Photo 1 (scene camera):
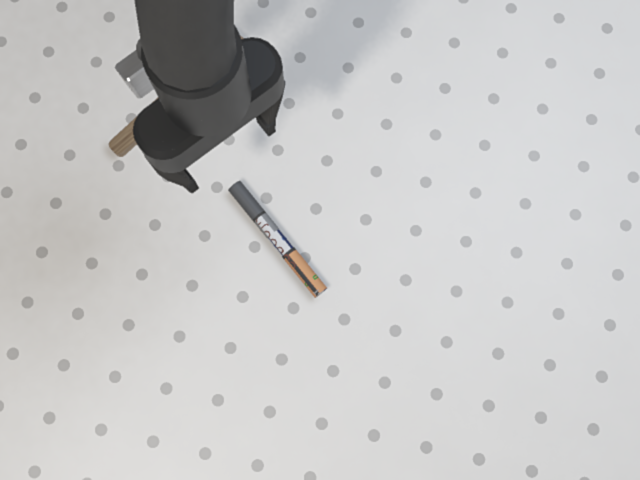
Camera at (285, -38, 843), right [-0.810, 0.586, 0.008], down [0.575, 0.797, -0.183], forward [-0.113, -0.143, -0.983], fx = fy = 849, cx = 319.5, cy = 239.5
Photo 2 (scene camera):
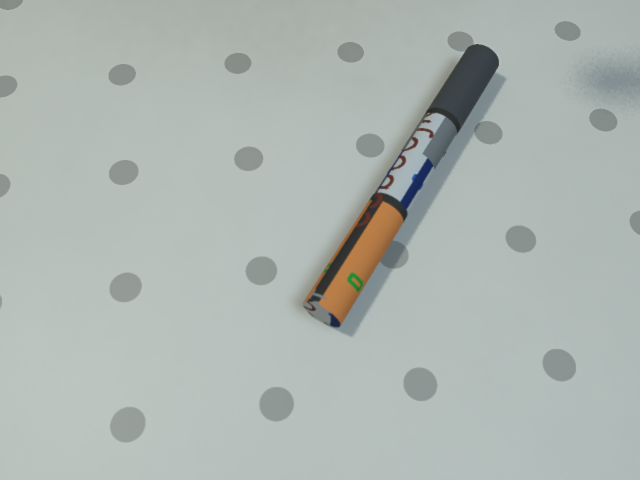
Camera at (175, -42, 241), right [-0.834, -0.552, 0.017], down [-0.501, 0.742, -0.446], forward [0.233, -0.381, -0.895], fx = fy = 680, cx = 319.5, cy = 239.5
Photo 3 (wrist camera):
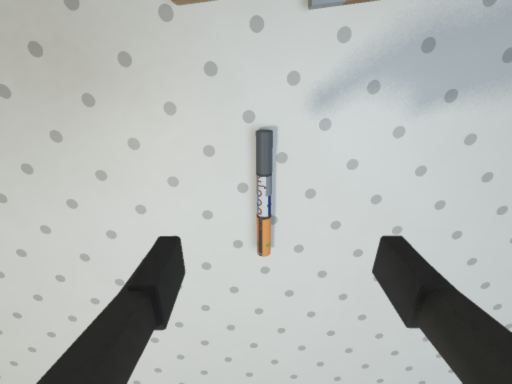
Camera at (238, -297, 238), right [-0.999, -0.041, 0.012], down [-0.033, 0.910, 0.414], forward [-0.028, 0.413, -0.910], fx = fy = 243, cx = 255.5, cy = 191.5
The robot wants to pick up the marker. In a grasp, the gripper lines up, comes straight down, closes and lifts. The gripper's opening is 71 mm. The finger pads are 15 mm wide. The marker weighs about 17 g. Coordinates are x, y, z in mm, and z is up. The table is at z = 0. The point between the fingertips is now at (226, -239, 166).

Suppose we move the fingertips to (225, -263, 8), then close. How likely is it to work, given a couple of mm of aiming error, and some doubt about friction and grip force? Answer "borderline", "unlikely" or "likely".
borderline

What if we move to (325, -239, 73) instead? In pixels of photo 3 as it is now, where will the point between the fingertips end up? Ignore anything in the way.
(126, 166)
